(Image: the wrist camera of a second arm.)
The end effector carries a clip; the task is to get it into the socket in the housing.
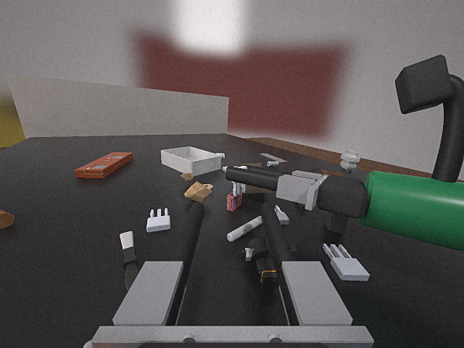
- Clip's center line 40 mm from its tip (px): [239, 168]

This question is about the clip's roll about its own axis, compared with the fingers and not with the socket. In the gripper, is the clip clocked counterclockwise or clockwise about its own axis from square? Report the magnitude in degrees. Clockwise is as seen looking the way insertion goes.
Hard to tell from this view: somewhere between 39.0° clockwise and 7.0° clockwise. A closer look or another angle would help.
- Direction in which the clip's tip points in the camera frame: [0.00, 0.94, 0.33]

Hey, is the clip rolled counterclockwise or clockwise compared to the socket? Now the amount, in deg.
Unclear from this view: somewhere between 25.0° clockwise and 7.0° counterclockwise. A closer look or another angle would help.
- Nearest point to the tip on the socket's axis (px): [235, 192]
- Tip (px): [239, 193]
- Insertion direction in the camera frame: [-0.06, 0.94, 0.33]
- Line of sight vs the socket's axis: 64.3°
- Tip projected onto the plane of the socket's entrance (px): [239, 194]

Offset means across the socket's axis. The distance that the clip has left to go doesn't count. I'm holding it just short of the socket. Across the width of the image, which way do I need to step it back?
To the left.

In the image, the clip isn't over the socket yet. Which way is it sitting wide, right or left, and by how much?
Right, 6.0 mm
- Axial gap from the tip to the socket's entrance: 0.7 mm
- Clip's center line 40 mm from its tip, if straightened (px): [241, 168]
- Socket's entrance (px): [235, 193]

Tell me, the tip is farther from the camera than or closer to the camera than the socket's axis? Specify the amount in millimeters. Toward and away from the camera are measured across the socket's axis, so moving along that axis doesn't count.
Hard to tell from this view: somewhere between 6.0 mm closer and 9.0 mm farther. I'd look again from closer, or from another side.

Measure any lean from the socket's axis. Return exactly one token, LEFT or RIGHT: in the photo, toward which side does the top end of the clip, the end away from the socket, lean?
LEFT

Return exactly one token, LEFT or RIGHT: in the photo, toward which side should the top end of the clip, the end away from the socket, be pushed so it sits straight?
RIGHT
